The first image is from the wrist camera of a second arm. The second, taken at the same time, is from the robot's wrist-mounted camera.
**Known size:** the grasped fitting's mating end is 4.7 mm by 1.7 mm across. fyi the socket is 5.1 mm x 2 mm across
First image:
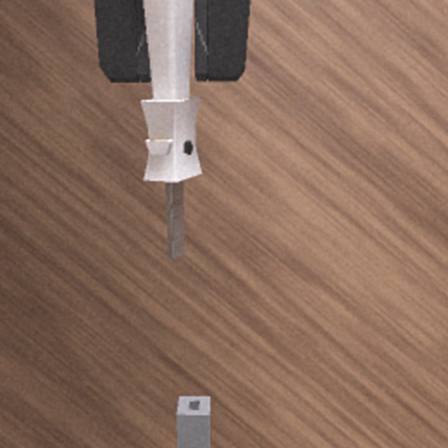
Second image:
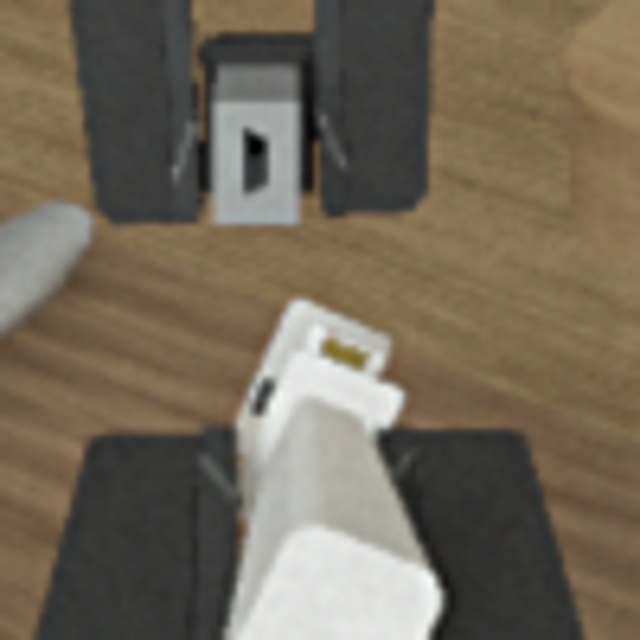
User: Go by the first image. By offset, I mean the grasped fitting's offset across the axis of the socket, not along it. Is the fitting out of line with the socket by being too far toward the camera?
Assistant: No

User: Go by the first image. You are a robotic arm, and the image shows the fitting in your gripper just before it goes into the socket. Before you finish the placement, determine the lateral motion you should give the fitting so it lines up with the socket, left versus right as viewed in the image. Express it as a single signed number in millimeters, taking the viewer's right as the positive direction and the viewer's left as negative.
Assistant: +3 mm

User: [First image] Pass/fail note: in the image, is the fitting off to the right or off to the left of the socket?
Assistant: Off to the left
